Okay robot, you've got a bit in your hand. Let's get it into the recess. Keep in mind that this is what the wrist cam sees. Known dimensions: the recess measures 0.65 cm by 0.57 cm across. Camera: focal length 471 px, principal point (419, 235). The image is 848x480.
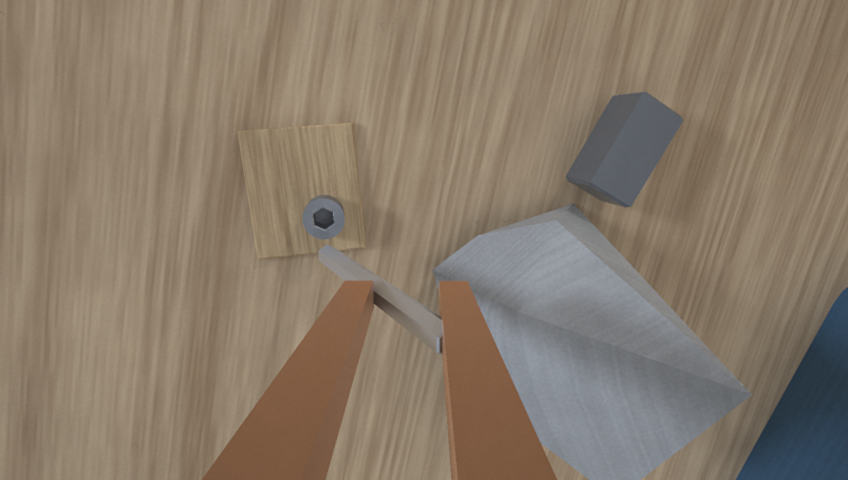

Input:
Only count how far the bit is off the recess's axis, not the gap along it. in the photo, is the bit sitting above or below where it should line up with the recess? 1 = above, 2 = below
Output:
2
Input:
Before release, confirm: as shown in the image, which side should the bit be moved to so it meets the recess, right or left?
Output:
Left
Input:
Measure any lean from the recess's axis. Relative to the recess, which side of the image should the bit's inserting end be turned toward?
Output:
Right
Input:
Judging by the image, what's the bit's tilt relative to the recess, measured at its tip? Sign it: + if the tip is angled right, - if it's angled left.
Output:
-21°
